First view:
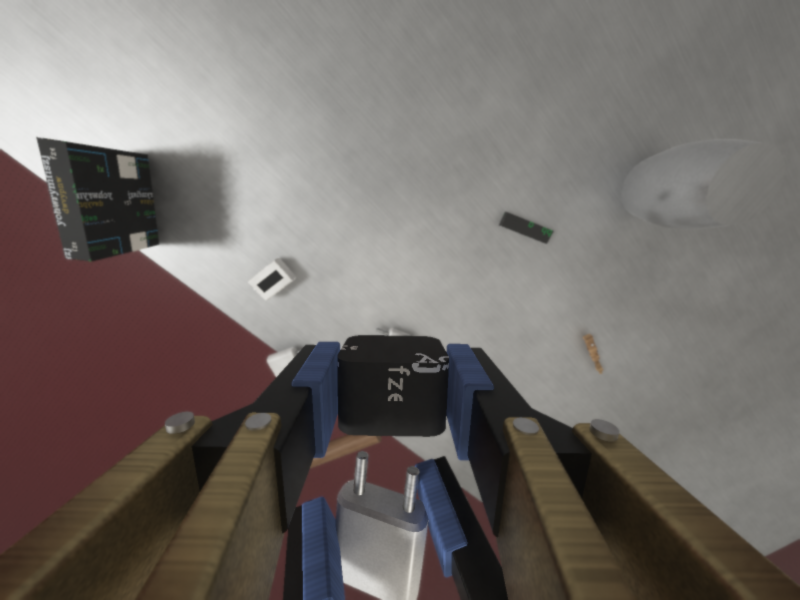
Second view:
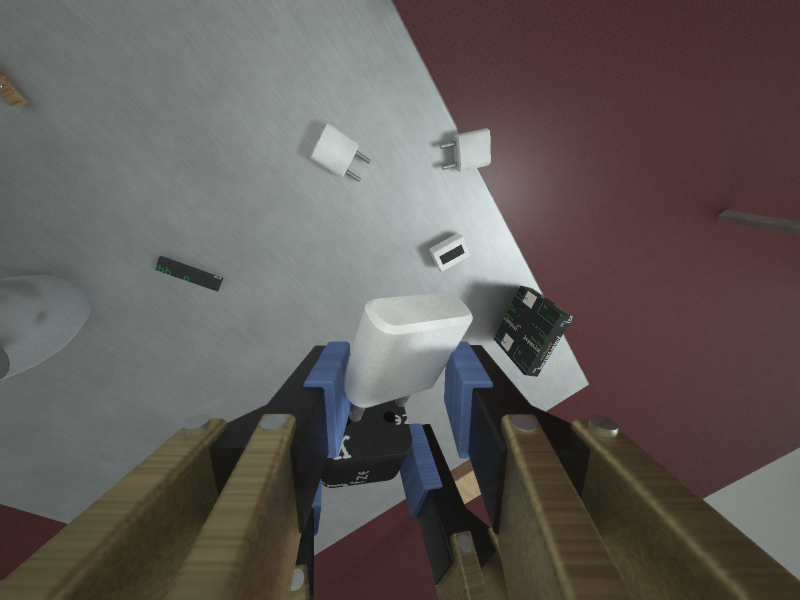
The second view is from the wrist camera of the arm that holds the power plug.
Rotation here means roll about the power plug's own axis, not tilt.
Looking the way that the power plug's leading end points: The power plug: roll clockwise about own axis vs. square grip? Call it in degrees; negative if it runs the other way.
-29
